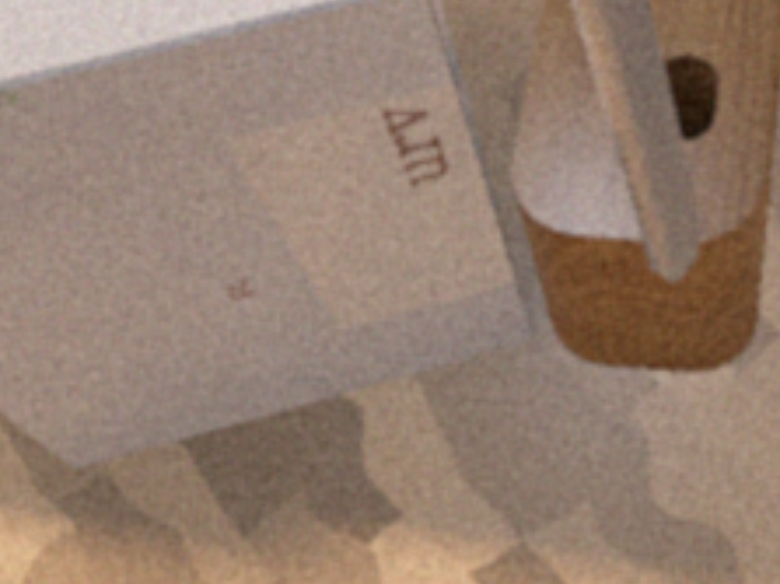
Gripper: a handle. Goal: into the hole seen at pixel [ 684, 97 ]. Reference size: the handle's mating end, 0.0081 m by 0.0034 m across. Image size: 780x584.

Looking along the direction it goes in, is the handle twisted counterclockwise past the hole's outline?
No.

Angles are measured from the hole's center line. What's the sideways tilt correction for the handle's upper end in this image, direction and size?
Right, 6°

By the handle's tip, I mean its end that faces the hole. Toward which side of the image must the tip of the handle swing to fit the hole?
Left

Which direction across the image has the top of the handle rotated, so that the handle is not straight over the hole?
Left

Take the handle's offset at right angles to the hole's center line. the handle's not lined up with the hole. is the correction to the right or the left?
to the right

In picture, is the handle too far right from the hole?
No

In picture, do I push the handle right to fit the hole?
Yes

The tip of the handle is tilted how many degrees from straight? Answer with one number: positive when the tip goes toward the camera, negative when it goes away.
+8°

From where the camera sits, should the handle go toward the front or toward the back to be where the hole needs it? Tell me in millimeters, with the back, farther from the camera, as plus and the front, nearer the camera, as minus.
+24.0 mm

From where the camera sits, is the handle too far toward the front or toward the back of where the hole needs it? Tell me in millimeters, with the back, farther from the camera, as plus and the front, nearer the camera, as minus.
-24.0 mm
